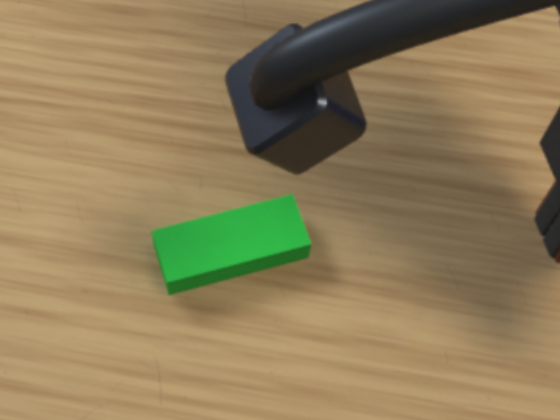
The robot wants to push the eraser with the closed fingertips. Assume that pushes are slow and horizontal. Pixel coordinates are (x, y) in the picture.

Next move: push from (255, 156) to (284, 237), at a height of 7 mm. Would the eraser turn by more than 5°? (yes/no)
yes
